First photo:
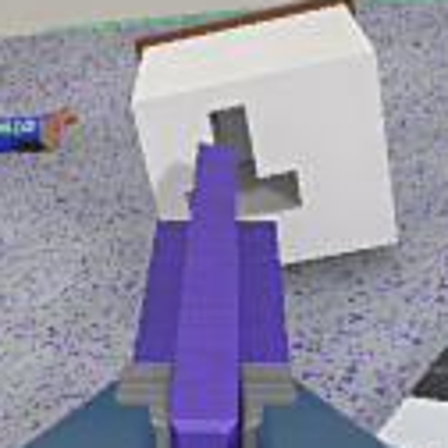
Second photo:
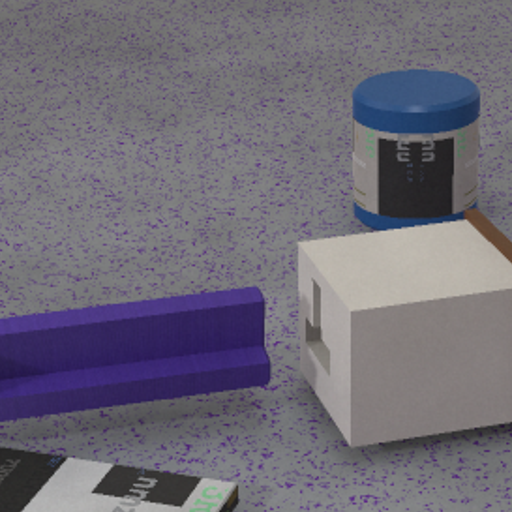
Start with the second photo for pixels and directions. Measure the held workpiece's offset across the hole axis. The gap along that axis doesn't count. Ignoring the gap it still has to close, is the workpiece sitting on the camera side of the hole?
No
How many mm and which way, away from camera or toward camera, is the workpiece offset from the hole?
5.7 mm away from the camera.
